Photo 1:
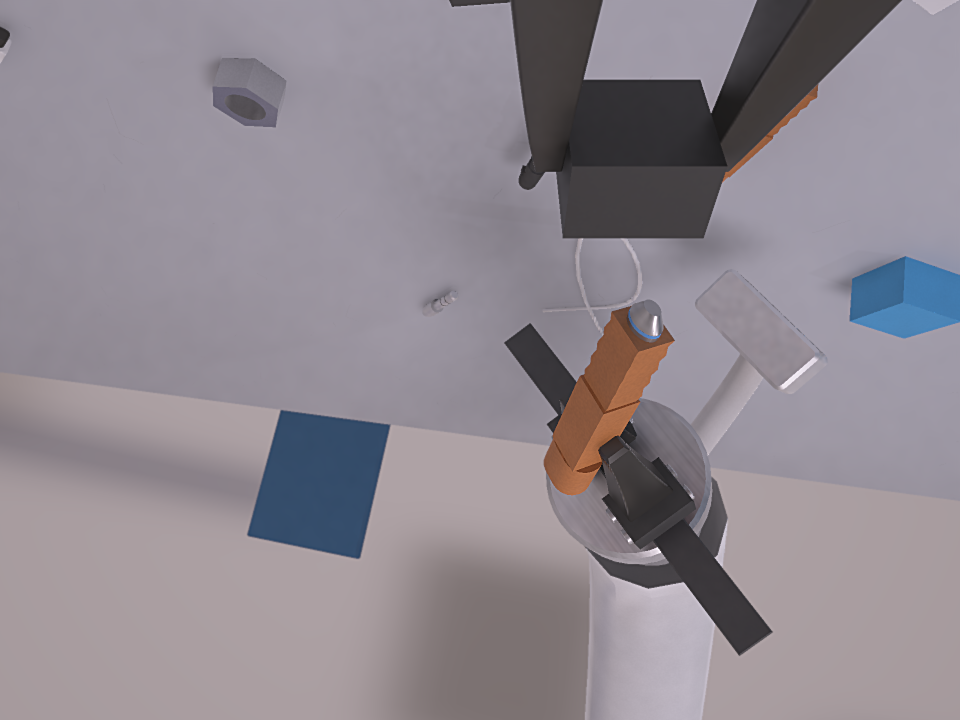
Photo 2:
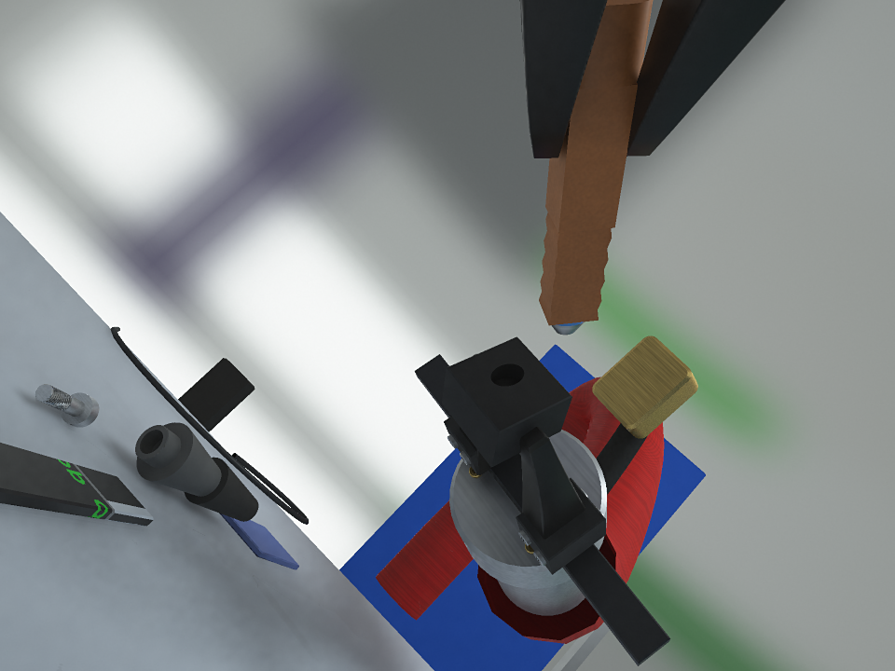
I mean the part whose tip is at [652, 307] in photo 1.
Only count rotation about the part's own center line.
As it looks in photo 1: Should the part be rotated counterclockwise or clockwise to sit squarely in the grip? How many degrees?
7° counterclockwise
